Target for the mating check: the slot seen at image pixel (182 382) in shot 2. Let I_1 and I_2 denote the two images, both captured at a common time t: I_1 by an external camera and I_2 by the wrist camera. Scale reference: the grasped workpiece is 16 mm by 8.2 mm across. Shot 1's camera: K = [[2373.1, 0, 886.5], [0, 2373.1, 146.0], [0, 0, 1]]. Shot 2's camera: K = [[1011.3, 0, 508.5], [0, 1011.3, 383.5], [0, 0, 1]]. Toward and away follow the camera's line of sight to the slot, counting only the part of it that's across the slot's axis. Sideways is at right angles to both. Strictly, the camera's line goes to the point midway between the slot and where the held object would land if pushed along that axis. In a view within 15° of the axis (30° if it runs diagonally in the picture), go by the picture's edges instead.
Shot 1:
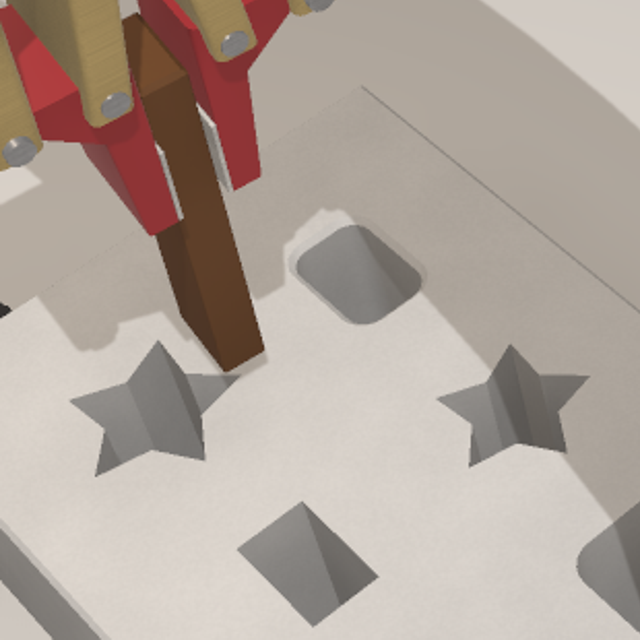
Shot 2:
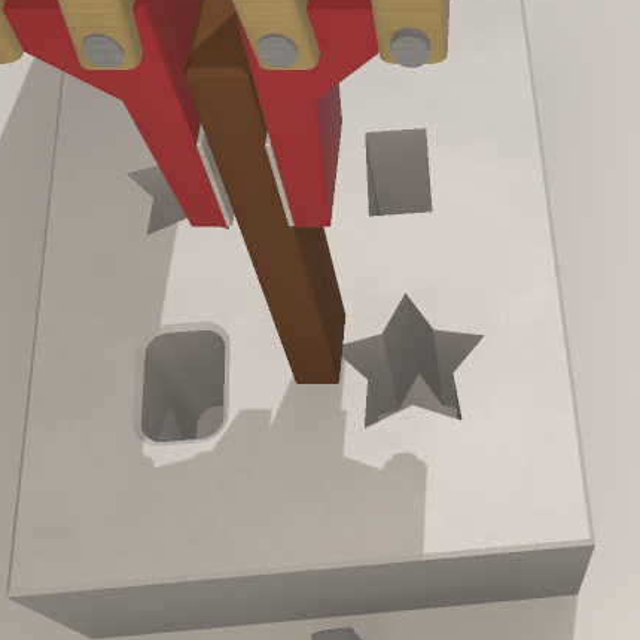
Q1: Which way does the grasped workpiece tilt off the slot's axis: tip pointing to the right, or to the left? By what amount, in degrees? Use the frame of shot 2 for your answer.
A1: Left, 2.4°

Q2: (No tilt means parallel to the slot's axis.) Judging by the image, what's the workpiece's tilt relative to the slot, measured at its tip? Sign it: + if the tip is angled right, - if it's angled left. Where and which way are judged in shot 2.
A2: -2.4°

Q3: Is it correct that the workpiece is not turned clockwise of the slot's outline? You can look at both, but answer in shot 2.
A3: No

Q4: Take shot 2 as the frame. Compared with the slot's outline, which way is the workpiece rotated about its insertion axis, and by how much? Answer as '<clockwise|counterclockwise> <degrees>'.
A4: clockwise 5.4

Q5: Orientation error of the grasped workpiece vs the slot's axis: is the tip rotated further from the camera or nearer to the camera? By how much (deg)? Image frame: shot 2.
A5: Nearer, 5.6°

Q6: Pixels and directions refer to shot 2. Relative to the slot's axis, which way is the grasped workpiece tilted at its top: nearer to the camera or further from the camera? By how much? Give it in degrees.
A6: Further, 5.6°

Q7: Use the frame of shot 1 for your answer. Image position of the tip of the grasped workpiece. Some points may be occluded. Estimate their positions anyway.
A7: (223, 335)

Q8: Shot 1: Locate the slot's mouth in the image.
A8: (357, 269)

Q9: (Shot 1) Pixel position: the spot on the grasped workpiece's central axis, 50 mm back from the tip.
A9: (171, 161)

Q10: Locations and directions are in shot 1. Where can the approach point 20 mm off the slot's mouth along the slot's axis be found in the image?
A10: (336, 198)

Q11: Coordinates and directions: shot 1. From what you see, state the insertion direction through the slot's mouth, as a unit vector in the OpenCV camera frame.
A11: [0.03, 0.68, 0.73]

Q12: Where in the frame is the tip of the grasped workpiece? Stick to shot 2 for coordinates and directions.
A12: (321, 350)

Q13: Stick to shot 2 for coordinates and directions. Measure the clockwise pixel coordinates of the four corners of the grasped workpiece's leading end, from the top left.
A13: (307, 318), (343, 318), (336, 383), (300, 383)

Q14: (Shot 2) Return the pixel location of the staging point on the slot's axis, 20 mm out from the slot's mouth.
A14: (150, 336)

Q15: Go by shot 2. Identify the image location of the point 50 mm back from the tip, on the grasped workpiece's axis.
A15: (268, 174)

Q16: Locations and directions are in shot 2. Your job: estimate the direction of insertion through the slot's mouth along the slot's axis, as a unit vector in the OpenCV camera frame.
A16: [-0.01, 0.41, 0.91]

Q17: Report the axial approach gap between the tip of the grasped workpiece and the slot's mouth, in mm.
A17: 7 mm

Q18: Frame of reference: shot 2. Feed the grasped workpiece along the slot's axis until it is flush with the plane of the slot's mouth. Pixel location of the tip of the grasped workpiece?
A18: (327, 366)

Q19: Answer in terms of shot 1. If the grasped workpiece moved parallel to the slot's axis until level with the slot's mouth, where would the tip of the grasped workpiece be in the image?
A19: (233, 360)

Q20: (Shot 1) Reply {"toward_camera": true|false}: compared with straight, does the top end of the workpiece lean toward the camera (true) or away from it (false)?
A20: {"toward_camera": true}
